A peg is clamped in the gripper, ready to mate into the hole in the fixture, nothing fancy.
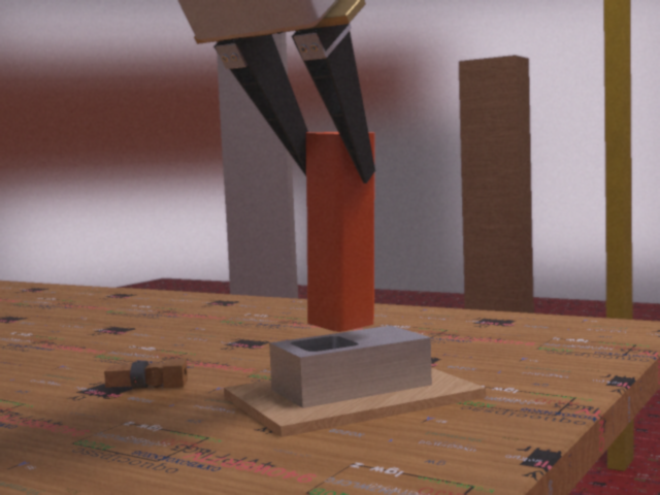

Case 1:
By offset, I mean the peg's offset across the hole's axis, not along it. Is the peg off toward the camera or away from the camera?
away from the camera
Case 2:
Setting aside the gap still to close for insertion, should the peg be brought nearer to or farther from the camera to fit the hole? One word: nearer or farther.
nearer
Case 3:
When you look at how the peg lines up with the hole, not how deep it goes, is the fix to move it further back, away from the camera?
No
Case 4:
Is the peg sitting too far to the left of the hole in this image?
No
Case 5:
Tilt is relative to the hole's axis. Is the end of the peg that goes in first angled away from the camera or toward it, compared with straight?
away
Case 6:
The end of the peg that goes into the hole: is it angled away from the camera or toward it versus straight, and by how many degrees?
Away from the camera, 3.5°
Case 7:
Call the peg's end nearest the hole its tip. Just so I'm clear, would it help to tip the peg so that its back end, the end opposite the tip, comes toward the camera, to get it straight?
No
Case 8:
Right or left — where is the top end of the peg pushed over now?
It is pushed over to the right.
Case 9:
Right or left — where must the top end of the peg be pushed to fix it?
It must be pushed to the left.
